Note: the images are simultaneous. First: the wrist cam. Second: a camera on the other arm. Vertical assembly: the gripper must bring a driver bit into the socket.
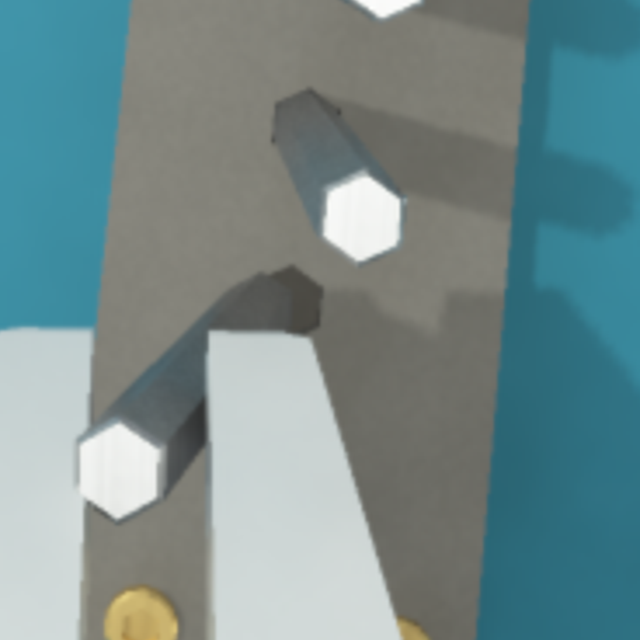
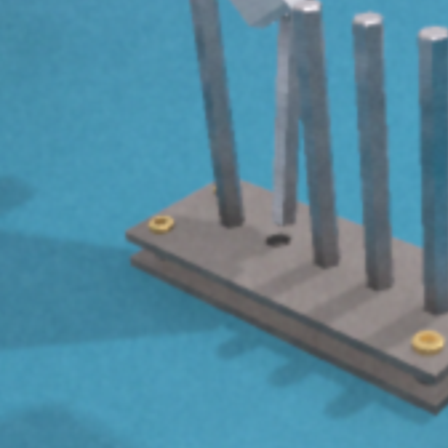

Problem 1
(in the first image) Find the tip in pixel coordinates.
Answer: [261, 307]
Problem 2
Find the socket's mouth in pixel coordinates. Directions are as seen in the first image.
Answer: [288, 303]
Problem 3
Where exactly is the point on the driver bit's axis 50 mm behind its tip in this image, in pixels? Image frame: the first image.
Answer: [141, 445]
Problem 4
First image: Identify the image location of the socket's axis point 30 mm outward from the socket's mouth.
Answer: [314, 388]
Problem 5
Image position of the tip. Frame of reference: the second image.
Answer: [284, 221]
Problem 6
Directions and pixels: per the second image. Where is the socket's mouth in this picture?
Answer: [278, 240]
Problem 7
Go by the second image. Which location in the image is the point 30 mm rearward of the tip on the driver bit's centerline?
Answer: [289, 72]
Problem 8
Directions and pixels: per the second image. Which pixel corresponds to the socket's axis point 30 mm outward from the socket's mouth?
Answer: [263, 100]
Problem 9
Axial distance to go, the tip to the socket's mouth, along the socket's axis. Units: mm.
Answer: 3.3 mm
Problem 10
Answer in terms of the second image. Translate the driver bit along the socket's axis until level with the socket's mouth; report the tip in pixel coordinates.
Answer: [285, 236]
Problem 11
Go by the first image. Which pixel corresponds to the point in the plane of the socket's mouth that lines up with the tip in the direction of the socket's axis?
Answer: [259, 300]
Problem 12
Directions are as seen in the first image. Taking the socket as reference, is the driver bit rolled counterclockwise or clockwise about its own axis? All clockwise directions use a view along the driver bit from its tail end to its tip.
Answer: Counterclockwise
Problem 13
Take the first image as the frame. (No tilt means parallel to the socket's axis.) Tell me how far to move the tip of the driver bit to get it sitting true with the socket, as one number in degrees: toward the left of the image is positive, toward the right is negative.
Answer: 9°
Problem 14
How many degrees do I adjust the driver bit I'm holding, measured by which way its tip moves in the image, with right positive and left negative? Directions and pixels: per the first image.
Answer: -9°
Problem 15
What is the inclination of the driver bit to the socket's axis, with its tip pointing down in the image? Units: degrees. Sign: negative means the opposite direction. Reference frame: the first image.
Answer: +2
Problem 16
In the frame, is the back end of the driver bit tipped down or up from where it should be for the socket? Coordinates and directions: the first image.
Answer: up
